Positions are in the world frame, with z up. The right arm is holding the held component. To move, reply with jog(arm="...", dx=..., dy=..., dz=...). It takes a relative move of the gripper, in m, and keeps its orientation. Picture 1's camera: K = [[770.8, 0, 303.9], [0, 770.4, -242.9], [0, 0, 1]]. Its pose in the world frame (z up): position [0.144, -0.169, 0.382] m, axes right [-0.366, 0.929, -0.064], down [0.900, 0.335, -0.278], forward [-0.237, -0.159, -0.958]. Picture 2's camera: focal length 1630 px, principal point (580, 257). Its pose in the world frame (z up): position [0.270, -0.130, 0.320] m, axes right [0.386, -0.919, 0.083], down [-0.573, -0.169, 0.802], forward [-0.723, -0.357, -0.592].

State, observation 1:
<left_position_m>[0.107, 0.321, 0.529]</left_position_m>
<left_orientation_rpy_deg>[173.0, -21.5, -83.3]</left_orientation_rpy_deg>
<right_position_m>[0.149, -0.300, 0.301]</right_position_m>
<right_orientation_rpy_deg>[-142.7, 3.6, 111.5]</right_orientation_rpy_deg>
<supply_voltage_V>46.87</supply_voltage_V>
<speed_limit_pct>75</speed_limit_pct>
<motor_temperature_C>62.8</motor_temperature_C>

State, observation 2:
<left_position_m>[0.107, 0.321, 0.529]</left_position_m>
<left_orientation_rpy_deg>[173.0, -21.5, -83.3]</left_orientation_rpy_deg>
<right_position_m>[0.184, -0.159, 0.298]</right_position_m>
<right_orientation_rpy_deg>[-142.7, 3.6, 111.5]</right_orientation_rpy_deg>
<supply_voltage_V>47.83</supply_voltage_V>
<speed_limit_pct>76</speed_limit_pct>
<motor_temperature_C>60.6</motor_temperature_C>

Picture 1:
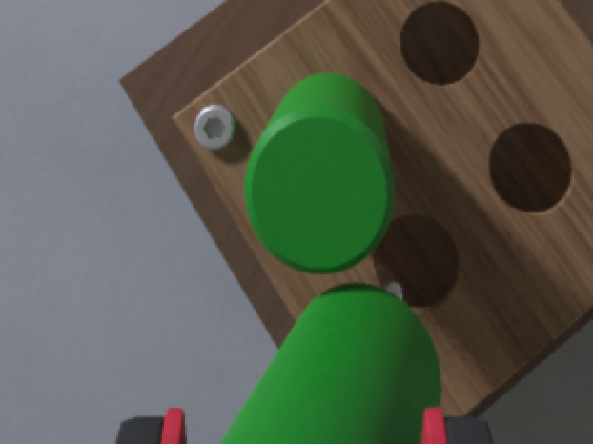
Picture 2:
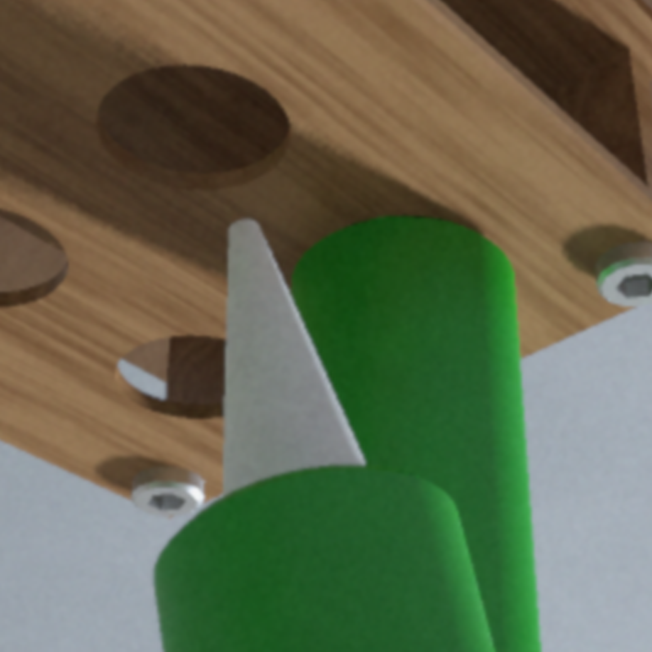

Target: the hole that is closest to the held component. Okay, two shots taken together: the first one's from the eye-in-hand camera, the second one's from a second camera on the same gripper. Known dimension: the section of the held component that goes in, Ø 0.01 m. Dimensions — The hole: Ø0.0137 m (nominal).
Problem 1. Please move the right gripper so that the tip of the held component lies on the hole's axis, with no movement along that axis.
jog(arm="right", dx=-0.002, dy=0.003, dz=0.000)

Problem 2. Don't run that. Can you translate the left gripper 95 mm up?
jog(arm="left", dx=0.000, dy=0.000, dz=0.095)

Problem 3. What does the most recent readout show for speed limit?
76%
